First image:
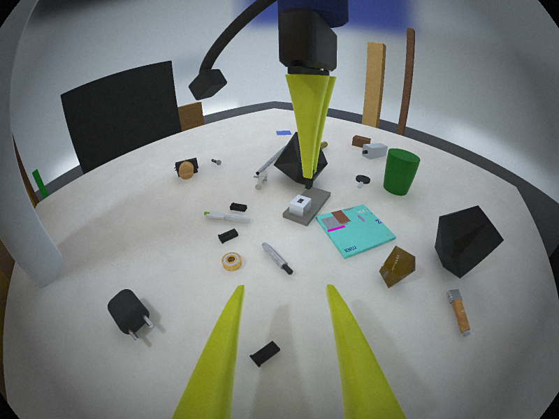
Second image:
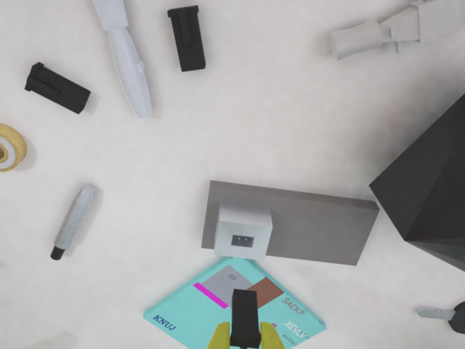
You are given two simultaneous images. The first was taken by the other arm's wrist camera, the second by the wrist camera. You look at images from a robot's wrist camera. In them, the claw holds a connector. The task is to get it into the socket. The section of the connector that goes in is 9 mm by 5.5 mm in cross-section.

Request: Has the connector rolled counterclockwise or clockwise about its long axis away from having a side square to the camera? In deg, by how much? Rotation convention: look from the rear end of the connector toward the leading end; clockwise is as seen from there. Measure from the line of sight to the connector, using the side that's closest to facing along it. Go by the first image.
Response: Hard to tell from this view: probably between 47 deg clockwise and 10 deg counterclockwise. I'd look again from closer, or from another side.
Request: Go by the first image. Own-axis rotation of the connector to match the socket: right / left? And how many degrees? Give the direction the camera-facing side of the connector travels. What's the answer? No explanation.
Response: 0 deg
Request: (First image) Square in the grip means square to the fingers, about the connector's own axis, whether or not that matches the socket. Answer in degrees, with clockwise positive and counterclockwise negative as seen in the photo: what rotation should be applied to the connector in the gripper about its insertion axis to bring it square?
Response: -9°
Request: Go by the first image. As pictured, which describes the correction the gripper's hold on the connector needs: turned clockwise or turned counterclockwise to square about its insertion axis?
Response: It needs to be turned counterclockwise.
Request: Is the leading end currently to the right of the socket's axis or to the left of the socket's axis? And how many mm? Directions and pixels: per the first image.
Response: 9.0 mm right
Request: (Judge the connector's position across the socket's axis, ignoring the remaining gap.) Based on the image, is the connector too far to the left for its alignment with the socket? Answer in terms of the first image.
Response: No
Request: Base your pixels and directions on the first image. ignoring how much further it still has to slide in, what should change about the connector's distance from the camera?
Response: make it farther
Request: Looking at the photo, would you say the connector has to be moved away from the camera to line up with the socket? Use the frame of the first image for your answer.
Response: Yes
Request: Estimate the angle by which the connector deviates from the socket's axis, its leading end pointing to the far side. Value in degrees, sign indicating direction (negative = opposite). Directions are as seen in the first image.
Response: 0
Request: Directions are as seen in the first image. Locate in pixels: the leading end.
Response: (308, 187)
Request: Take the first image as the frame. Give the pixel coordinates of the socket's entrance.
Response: (300, 200)
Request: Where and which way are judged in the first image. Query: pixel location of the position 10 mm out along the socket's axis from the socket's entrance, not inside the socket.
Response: (300, 193)
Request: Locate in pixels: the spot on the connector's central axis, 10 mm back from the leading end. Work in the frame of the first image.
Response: (309, 180)
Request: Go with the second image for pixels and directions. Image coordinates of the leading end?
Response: (244, 294)
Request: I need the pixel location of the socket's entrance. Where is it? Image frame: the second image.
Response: (242, 241)
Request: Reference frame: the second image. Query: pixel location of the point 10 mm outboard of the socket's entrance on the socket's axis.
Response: (243, 257)
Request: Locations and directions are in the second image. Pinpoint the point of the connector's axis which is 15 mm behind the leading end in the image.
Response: (244, 326)
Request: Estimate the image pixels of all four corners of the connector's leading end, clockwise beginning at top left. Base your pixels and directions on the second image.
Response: (233, 288), (256, 290), (254, 300), (231, 297)
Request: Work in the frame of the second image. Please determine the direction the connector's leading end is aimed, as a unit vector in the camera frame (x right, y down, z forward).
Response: [0.00, -0.50, 0.86]
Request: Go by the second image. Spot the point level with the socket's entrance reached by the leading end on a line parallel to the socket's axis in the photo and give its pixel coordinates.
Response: (242, 257)
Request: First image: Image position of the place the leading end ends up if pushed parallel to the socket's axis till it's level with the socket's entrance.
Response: (307, 202)
